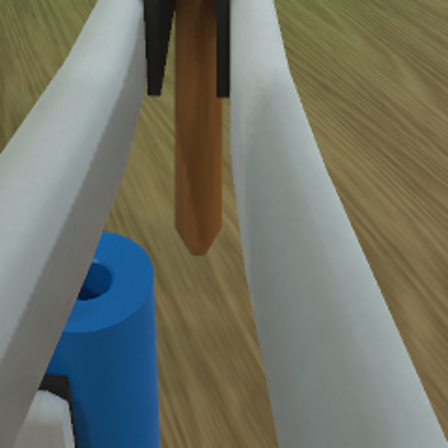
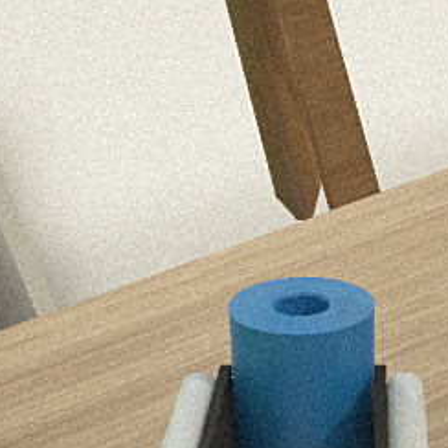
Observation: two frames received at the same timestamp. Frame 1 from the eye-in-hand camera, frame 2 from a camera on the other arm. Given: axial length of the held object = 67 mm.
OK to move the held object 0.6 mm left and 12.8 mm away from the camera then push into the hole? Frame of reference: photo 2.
Not yet. That move goes the wrong way. Tilt the held object's back end 12 degrees right, pivoting on its tip. Shift the held object 0.6 mm left and 12.8 mm towards the camera. Then push it straight in.
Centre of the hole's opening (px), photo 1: (87, 278)
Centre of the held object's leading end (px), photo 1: (198, 250)
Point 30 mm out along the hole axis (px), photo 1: (71, 59)
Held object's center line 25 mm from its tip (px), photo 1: (199, 40)
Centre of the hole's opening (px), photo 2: (301, 303)
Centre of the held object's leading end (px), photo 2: (305, 217)
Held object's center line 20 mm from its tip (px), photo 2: (260, 37)
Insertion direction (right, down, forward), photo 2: [0.00, 0.90, 0.44]
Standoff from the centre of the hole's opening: 5.1 mm
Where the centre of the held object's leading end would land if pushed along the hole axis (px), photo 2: (306, 259)
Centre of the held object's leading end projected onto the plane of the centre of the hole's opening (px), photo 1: (198, 284)
